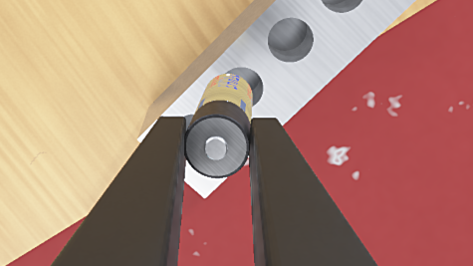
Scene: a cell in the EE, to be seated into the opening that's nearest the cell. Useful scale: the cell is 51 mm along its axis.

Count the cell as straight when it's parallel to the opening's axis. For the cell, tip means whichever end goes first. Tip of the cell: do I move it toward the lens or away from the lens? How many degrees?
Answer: Toward the lens, 6°

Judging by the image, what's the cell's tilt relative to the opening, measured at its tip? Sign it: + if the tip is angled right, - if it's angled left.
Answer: 3°

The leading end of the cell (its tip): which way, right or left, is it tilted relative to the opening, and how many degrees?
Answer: Right, 3°

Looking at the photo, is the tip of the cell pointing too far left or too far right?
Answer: It's pointing too far right.

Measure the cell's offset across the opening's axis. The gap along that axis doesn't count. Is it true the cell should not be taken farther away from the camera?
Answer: No

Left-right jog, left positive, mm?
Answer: -4.2 mm

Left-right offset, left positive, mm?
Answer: 4.2 mm

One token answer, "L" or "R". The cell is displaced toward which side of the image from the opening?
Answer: L
